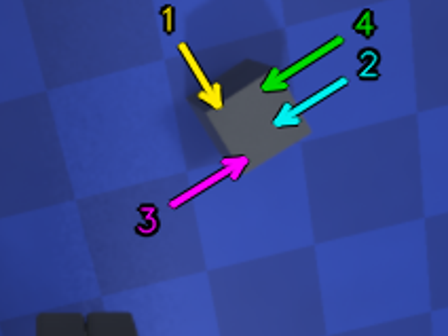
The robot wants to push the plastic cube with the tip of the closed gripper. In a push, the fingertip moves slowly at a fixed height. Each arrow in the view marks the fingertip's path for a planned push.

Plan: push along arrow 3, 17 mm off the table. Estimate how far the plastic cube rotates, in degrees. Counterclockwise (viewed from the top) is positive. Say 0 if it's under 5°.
36

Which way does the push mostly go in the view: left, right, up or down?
right

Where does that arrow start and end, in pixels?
From (172, 204) to (243, 160)
